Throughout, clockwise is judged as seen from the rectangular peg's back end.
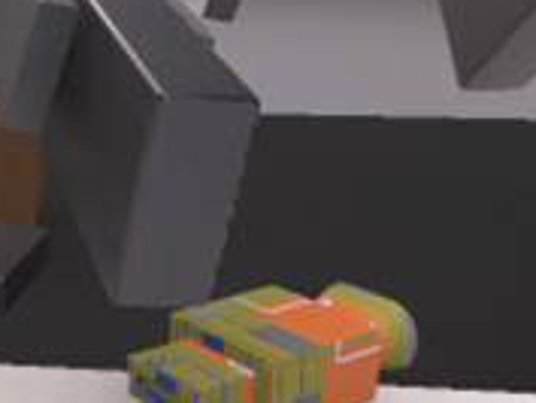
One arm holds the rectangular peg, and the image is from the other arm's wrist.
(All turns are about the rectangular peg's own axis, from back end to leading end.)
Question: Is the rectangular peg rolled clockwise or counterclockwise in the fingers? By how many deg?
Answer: 8.2 degrees clockwise
